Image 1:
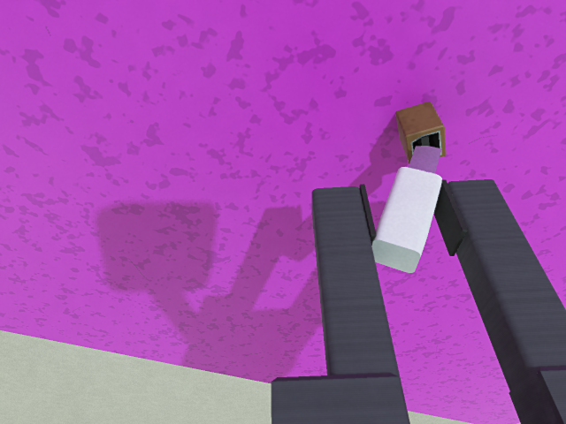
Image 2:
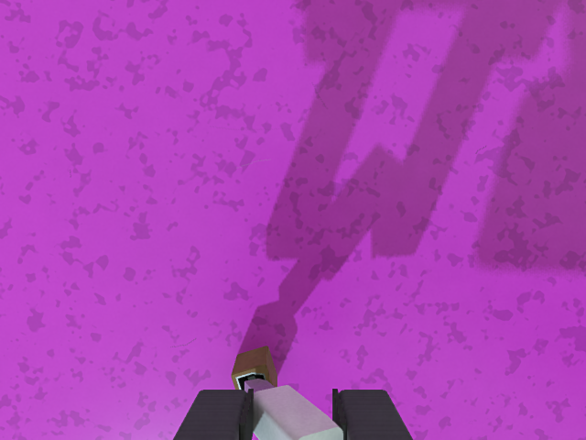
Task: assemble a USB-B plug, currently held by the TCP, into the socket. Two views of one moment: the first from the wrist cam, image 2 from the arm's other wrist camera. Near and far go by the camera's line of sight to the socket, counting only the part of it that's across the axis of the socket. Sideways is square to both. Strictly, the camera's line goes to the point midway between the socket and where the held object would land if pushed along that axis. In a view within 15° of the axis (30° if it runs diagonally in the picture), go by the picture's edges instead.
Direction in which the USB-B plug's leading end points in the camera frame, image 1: [0.41, -0.73, 0.54]
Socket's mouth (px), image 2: [253, 387]
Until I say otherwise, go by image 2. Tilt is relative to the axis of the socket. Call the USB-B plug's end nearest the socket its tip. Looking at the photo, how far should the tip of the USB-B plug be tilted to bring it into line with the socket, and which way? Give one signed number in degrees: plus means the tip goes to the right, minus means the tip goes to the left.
23°
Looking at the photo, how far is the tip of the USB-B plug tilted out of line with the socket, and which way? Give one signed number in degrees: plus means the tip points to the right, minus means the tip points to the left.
-23°
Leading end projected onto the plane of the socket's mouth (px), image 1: [422, 148]
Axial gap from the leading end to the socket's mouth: 3.8 mm
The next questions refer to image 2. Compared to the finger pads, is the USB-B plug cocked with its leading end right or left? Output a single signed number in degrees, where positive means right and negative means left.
-26
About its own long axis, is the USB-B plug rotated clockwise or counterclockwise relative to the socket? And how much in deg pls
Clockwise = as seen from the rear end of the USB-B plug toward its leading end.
17 deg clockwise
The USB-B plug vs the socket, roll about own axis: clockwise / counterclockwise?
Clockwise
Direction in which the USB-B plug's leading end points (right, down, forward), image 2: [-0.44, 0.05, 0.90]
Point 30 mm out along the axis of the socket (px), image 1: [457, 216]
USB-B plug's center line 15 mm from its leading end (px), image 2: [275, 412]
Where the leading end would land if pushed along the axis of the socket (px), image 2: [256, 386]
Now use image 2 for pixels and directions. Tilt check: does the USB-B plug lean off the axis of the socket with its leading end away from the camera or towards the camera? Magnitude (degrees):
11 deg away
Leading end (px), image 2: [256, 392]
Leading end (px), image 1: [426, 155]
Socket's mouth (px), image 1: [426, 146]
